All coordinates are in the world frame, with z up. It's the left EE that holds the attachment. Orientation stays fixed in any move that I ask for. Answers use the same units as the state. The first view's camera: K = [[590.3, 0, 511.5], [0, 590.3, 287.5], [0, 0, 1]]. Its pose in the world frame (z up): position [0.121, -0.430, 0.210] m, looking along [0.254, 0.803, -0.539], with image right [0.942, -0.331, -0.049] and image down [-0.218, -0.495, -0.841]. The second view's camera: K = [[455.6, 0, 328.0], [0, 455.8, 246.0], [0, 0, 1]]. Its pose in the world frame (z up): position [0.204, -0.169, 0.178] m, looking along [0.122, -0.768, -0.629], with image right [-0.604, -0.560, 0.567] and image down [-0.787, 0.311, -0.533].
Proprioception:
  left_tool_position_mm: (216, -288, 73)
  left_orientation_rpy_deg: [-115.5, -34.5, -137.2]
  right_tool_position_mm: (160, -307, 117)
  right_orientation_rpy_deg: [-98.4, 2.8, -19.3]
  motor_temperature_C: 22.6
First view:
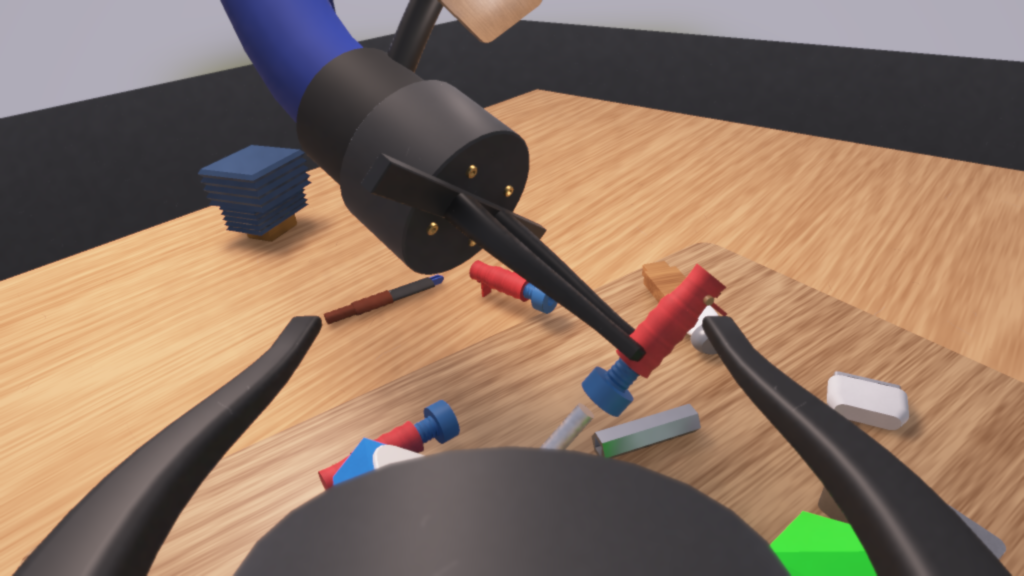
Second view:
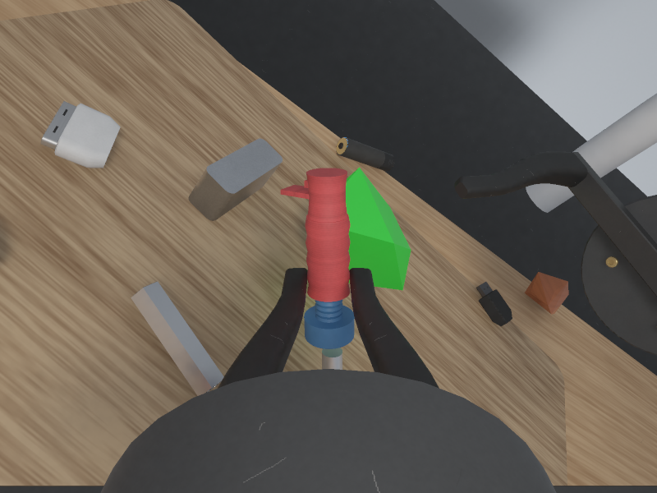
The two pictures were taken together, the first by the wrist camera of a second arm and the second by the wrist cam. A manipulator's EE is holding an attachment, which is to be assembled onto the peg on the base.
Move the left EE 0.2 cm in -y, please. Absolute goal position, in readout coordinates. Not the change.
(216, -290, 73)

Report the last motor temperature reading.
22.6 C
